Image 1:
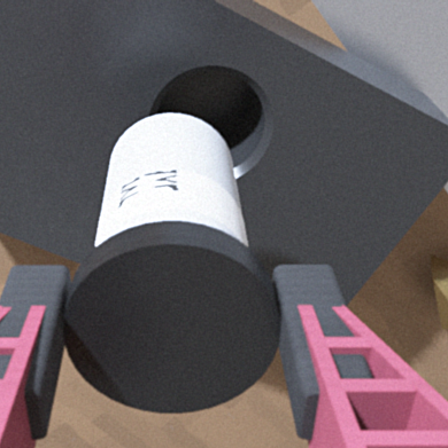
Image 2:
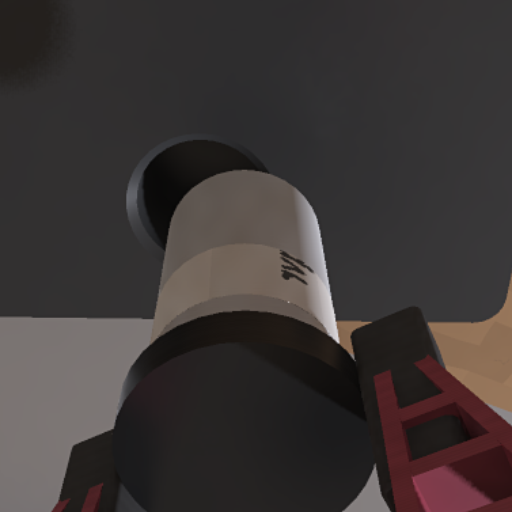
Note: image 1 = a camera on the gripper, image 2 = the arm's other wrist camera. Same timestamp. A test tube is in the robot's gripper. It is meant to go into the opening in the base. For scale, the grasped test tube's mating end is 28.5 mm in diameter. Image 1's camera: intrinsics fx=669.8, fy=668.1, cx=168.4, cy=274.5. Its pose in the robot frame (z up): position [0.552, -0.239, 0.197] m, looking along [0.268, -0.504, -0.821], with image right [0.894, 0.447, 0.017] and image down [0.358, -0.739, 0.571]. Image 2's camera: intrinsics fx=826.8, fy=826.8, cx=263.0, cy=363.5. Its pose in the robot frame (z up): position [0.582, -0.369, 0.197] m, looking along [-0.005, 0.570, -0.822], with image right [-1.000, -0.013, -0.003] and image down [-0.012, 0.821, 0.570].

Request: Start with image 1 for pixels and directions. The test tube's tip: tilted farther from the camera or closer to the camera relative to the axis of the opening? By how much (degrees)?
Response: Farther, 1°

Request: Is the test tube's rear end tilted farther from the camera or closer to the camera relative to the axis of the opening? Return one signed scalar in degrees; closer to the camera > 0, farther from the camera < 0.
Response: 1

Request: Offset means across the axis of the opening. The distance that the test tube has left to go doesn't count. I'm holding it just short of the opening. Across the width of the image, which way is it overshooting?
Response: To the left.

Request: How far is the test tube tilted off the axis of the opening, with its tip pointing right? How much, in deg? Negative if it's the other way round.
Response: 1

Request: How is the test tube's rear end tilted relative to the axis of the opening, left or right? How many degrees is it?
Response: Left, 1°

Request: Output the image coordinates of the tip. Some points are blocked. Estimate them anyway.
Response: (171, 170)

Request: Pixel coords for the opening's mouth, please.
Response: (210, 128)

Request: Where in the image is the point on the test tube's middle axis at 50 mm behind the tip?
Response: (171, 296)

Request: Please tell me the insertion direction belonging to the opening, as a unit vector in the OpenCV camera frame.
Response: [-0.02, -0.57, 0.82]

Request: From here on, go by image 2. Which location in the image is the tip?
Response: (244, 239)

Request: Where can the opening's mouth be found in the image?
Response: (202, 208)

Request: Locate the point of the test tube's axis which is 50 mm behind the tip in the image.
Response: (245, 401)

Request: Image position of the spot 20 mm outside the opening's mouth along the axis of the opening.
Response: (196, 250)

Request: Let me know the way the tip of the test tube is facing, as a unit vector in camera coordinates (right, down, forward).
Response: [-0.02, -0.57, 0.82]

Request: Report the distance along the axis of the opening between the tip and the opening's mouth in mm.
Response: 25.1 mm

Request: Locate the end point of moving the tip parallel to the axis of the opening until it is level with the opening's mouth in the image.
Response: (246, 187)

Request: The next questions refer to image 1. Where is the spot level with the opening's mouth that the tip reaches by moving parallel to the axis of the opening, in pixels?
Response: (169, 128)
